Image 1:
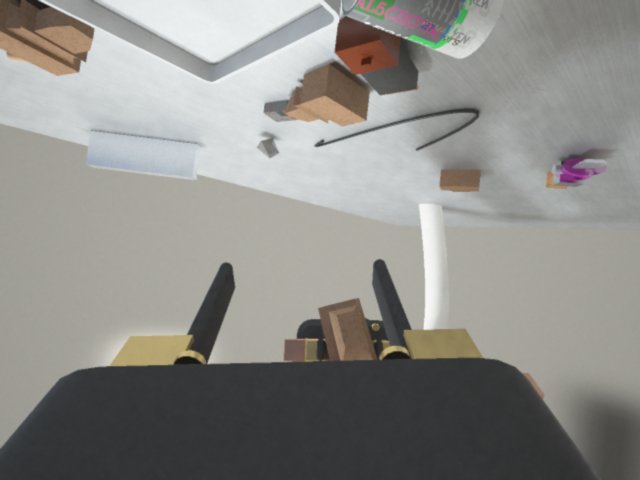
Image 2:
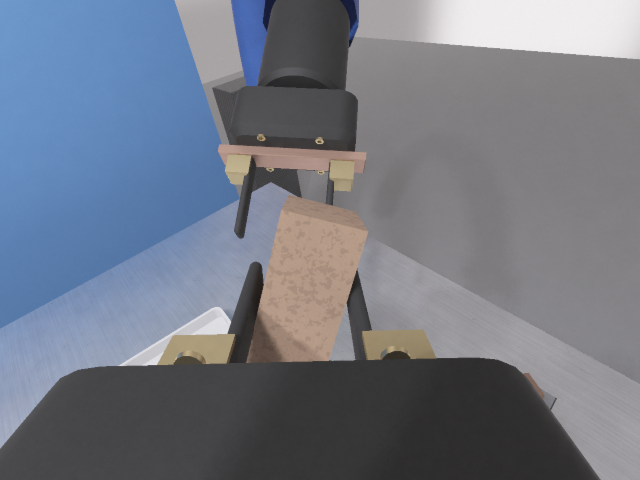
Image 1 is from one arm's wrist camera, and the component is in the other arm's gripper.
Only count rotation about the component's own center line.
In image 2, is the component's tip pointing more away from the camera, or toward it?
away
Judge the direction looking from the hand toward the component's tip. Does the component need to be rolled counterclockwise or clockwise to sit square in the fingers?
counterclockwise
